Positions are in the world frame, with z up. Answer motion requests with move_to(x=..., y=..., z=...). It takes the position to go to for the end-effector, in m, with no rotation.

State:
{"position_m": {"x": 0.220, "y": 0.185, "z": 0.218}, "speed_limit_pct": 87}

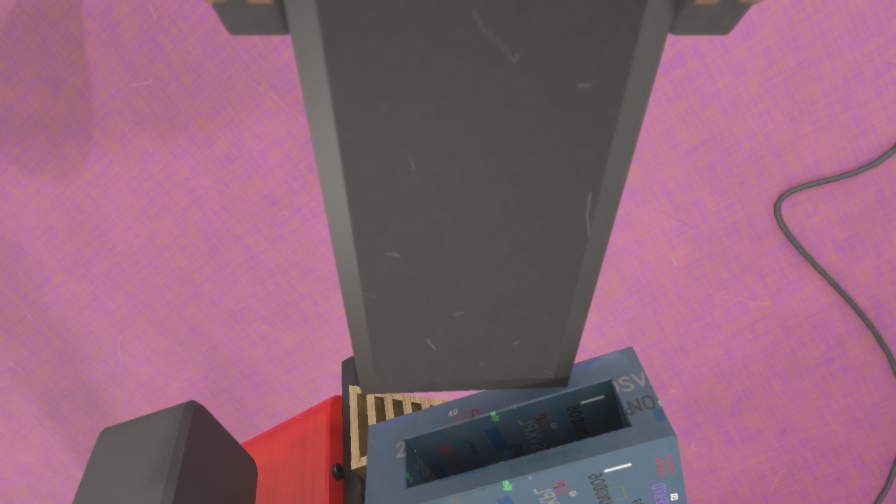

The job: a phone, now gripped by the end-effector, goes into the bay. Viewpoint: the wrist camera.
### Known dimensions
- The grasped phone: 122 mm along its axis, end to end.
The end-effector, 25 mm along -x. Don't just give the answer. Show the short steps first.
Now at {"x": 0.220, "y": 0.185, "z": 0.218}
Move by {"x": -0.025, "y": 0.000, "z": 0.000}
x: 0.220 - 0.025 = 0.195
y: 0.185 + 0.000 = 0.185
z: 0.218 + 0.000 = 0.218
Final answer: move_to(x=0.195, y=0.185, z=0.218)

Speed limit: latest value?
87%
